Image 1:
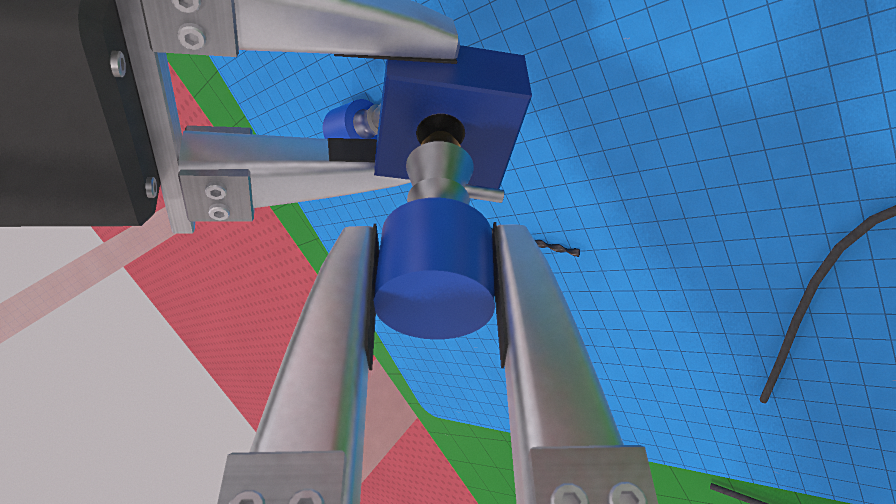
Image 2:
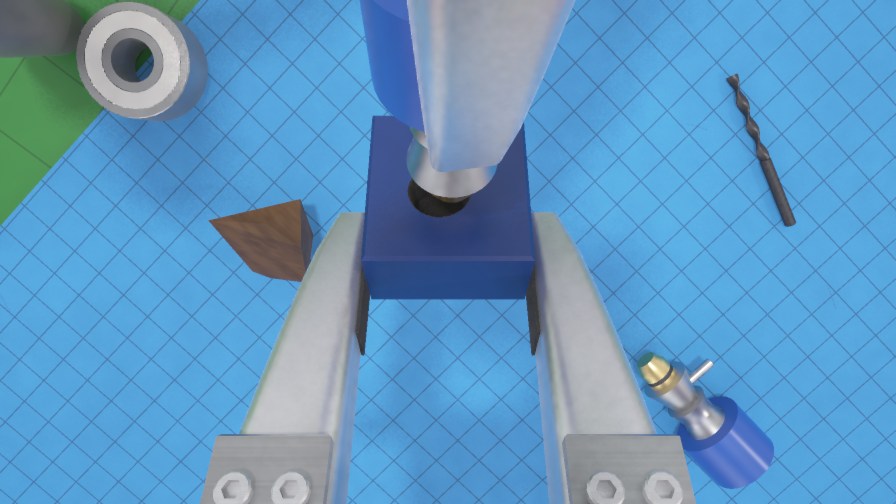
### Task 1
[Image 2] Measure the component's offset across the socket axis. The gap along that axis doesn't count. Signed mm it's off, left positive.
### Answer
-2.3 mm

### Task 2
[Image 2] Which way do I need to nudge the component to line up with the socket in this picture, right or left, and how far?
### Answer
Left, 2.3 mm
